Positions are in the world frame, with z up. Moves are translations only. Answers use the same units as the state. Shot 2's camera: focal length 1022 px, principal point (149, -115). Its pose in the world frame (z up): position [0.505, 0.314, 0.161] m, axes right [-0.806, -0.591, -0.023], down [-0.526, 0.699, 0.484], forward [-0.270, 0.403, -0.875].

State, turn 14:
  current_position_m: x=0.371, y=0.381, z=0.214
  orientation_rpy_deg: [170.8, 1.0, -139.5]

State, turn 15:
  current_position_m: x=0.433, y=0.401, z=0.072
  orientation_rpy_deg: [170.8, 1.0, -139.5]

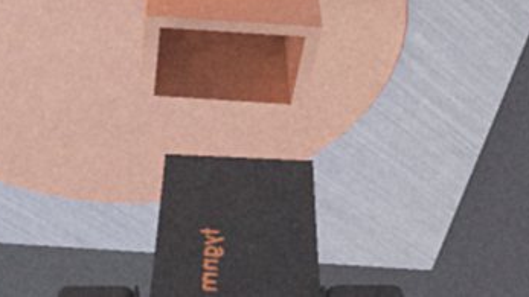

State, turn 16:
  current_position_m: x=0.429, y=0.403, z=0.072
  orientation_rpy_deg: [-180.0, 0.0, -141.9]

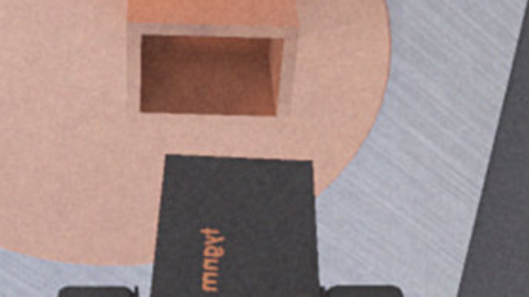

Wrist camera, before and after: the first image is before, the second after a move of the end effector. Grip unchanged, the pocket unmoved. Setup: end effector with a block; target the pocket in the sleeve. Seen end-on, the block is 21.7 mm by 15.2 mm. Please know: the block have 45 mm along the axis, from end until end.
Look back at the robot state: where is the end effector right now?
x=0.429, y=0.403, z=0.072

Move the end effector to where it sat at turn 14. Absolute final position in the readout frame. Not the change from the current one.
x=0.371, y=0.381, z=0.214
